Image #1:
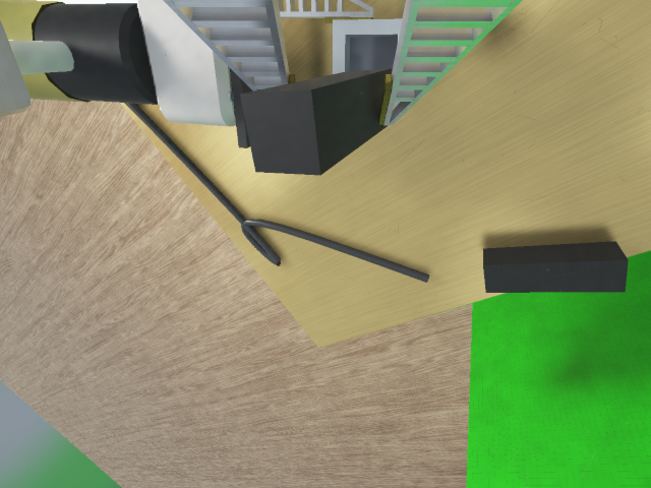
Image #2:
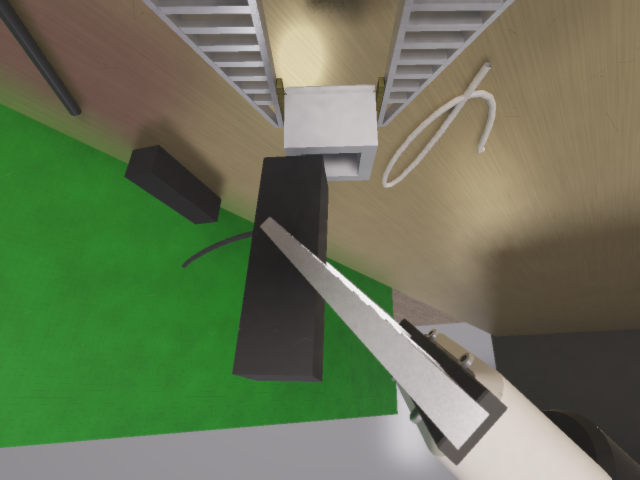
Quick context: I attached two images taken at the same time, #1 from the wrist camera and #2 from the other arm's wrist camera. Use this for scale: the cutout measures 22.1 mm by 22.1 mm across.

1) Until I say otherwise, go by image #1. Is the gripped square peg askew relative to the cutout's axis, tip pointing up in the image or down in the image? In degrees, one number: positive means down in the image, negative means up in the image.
-2.1

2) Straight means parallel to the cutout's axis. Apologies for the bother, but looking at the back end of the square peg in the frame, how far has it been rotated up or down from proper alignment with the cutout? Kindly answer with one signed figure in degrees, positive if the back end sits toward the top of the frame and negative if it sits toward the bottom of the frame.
-2.1°

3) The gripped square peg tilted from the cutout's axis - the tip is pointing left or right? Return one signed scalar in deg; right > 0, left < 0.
15.3

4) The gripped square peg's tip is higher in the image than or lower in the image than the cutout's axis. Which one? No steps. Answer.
Lower

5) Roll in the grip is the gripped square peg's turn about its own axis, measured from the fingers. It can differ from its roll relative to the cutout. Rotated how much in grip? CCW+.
+5.6°

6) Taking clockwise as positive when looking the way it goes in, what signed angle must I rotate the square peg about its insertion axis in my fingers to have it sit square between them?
5.6°

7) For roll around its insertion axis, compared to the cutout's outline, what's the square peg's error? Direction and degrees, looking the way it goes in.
Counterclockwise 4.8°

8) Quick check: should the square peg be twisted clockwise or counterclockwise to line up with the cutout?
clockwise

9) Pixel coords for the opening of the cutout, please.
(370, 63)

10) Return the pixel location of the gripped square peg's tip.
(368, 97)

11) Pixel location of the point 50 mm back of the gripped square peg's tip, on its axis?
(319, 118)

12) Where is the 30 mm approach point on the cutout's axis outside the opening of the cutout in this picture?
(365, 65)

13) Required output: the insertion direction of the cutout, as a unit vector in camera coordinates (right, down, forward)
[0.14, -0.47, 0.87]

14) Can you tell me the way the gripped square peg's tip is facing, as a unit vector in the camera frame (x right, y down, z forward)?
[0.40, -0.46, 0.79]

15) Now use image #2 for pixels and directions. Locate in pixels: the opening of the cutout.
(331, 165)

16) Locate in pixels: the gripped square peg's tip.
(298, 174)

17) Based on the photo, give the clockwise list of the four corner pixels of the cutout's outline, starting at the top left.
(300, 154), (361, 152), (357, 175), (306, 177)

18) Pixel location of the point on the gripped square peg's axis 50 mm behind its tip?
(287, 297)

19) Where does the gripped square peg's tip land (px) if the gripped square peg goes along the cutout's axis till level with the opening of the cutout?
(298, 166)

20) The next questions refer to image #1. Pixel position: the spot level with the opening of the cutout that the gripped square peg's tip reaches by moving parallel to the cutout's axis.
(368, 96)

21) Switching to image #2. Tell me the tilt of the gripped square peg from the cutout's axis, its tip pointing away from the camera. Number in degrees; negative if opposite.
15.2

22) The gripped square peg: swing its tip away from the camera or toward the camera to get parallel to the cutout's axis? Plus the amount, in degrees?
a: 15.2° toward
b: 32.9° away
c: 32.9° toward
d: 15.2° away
a

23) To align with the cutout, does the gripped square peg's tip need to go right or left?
Right
